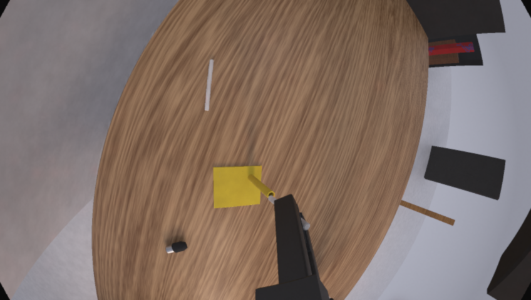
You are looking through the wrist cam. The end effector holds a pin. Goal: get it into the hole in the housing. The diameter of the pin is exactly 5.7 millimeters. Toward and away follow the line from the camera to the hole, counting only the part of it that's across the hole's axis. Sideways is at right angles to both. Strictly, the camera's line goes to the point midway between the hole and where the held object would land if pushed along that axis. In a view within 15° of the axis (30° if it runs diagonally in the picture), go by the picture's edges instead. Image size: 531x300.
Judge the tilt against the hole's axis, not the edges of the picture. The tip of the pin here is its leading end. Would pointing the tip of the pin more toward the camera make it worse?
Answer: No
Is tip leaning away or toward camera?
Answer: away
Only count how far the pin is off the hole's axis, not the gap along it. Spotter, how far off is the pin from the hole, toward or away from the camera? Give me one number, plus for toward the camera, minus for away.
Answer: +11.4 mm
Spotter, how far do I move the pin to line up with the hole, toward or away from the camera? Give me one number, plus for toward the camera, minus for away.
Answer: -11.4 mm
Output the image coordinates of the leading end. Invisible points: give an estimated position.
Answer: (270, 197)
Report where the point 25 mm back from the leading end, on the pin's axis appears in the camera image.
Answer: (280, 206)
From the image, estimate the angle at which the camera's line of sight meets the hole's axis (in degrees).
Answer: 34
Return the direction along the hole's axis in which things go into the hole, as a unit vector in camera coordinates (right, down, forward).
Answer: [-0.39, -0.15, 0.91]
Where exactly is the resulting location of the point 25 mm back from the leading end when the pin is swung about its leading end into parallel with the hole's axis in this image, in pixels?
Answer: (282, 208)
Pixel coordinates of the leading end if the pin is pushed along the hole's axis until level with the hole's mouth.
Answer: (263, 191)
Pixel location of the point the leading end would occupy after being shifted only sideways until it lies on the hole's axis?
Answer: (278, 201)
